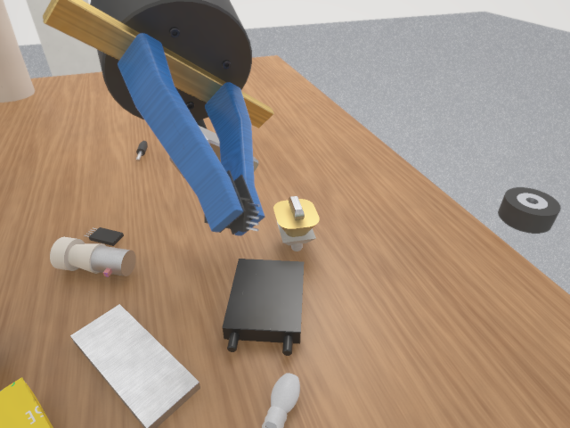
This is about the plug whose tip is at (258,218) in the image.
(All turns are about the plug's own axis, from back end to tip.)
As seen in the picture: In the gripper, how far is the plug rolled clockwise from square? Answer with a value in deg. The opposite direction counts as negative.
-16
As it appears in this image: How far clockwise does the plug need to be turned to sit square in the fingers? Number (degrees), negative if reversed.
16
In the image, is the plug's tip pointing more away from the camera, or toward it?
toward
